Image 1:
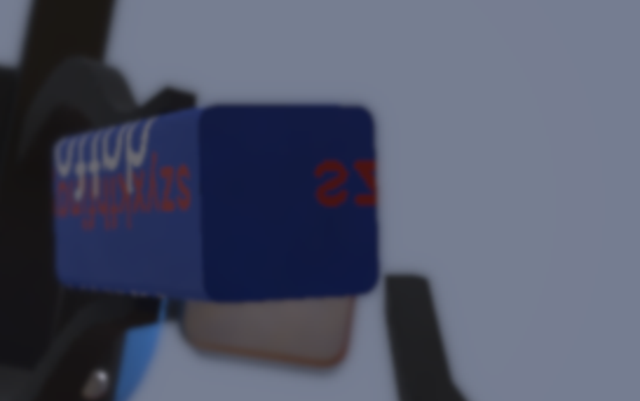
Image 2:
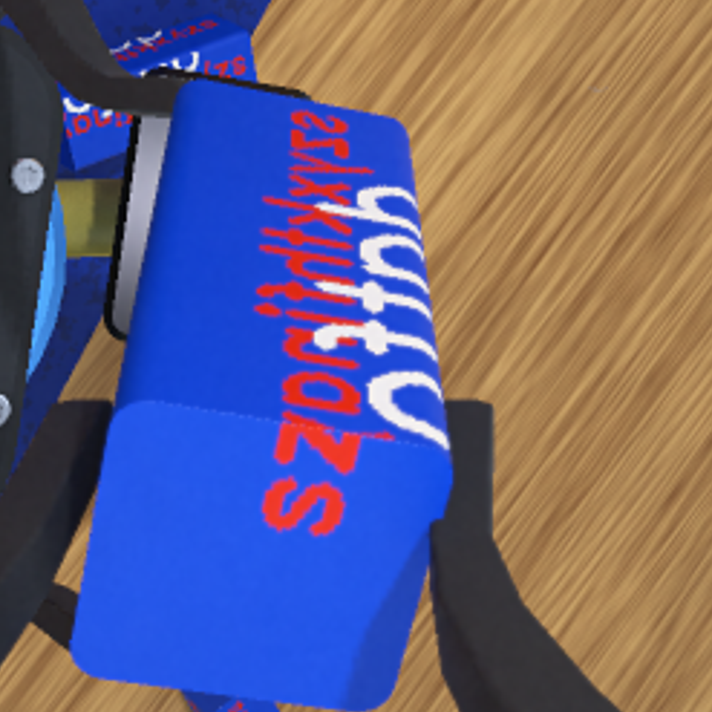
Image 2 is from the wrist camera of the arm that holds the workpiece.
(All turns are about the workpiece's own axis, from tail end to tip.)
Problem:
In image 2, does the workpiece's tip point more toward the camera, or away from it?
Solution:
away
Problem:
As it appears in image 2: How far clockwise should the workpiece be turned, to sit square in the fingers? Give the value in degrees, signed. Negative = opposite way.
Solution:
-14.4
